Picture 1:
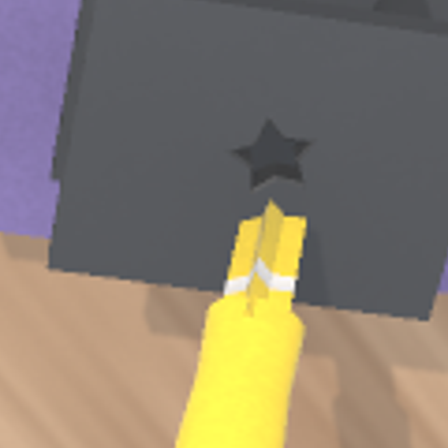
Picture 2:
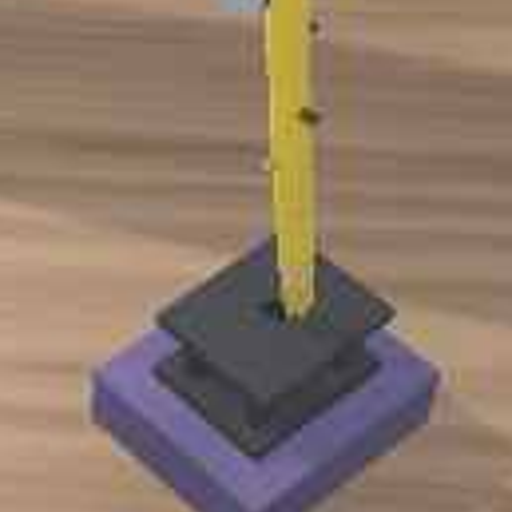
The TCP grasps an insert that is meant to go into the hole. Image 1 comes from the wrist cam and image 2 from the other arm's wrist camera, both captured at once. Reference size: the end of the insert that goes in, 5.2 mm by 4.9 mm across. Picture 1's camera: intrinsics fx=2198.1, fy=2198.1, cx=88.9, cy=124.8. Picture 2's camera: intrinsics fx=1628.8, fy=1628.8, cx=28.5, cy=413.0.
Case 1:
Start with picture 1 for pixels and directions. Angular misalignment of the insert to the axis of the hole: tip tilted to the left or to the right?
Right

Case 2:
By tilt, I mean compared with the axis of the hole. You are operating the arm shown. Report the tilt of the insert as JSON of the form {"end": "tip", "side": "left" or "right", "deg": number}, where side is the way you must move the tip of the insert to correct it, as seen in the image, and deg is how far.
{"end": "tip", "side": "left", "deg": 9}

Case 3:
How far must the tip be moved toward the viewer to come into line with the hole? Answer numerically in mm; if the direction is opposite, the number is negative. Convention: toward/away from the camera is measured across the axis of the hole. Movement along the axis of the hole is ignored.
4.0

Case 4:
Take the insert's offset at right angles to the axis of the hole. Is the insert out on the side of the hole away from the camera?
Yes

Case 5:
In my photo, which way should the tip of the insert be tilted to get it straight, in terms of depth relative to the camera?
Toward the camera

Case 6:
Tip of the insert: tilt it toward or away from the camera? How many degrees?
Toward, 4°
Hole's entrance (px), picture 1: (273,158)
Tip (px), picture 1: (275,228)
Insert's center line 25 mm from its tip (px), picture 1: (237,411)
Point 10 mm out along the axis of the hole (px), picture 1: (282,227)
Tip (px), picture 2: (297,306)
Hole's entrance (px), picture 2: (275,310)
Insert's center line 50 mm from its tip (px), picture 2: (290,105)
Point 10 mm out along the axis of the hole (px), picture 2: (281,270)
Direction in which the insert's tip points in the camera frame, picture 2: [0.16, 0.52, 0.84]
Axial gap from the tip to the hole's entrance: 3.8 mm
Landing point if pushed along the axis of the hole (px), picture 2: (295,321)
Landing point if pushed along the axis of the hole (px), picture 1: (271,202)
